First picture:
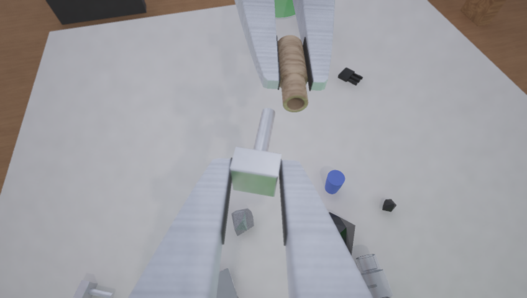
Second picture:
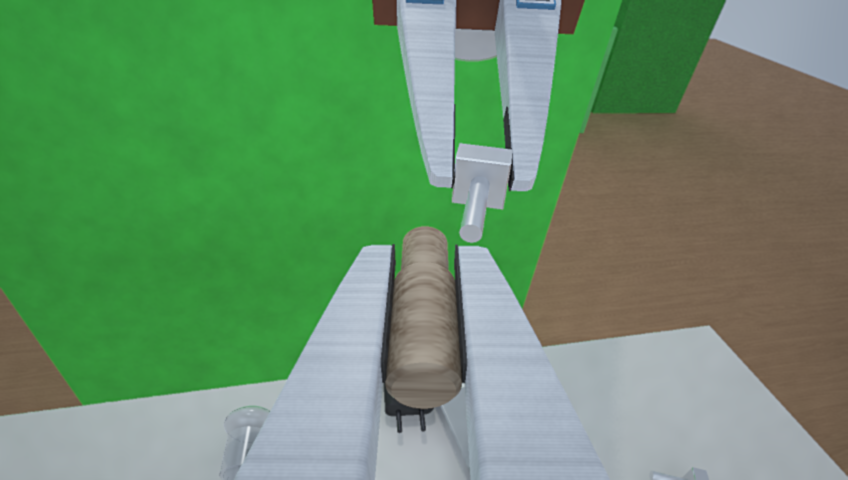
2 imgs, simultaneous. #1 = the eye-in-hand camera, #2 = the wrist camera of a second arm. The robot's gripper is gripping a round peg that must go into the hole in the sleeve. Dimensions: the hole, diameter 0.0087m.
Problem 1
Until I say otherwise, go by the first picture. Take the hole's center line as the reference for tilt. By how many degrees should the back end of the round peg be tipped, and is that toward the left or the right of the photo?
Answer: 11°, toward the right.

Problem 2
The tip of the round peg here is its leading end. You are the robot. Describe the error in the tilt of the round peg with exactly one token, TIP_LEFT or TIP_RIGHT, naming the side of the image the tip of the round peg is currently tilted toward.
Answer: TIP_RIGHT

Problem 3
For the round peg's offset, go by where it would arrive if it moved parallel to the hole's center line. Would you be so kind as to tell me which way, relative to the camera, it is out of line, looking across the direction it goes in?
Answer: Toward the camera

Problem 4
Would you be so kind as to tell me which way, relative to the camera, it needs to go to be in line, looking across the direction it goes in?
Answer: Away from the camera

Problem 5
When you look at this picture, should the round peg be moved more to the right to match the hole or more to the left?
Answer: right

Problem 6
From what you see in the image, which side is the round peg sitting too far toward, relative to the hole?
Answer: The left

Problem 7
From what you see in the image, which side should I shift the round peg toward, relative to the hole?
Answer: The right
